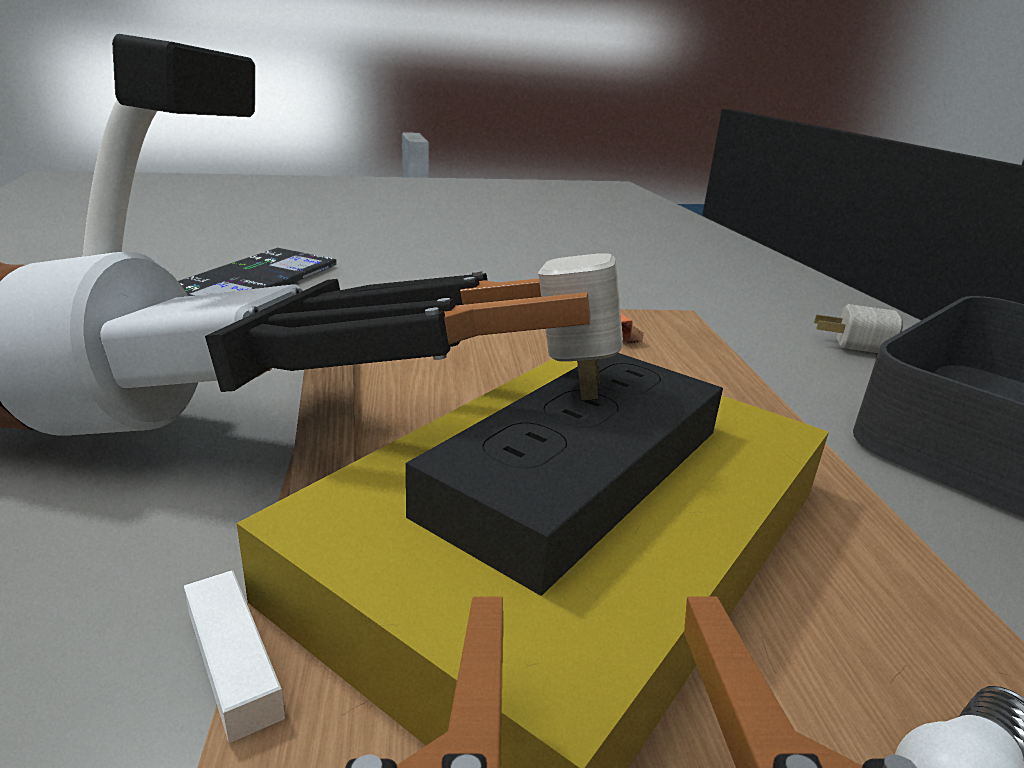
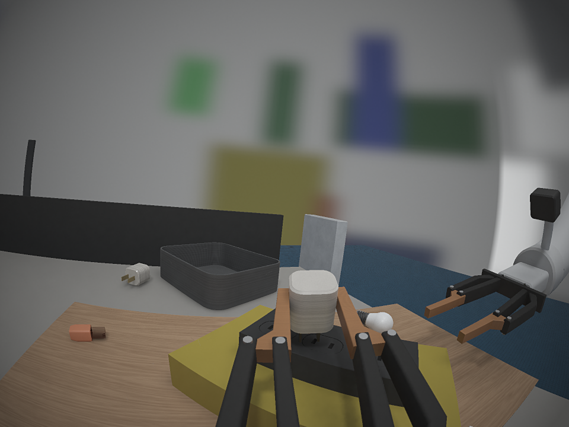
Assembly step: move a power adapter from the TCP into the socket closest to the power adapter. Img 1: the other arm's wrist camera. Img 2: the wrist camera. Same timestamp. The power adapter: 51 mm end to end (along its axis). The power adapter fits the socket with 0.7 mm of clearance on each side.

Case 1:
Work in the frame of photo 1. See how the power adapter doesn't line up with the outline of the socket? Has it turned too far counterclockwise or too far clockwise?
counterclockwise
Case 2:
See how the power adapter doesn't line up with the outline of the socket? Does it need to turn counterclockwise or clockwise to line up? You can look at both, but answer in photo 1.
clockwise
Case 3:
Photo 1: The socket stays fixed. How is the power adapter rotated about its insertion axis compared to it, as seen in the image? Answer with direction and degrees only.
counterclockwise 28 degrees
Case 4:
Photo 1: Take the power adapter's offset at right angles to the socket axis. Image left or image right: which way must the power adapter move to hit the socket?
Image left
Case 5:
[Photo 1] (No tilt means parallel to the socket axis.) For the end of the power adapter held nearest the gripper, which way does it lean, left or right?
left
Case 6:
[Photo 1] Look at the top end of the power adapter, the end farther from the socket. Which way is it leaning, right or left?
Left
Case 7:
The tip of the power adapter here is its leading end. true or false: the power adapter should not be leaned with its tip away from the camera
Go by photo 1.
false
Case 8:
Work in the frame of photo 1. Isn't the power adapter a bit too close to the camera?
No
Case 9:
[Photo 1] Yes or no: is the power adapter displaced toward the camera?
No
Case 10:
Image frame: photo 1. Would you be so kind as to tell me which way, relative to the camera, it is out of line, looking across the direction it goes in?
Away from the camera
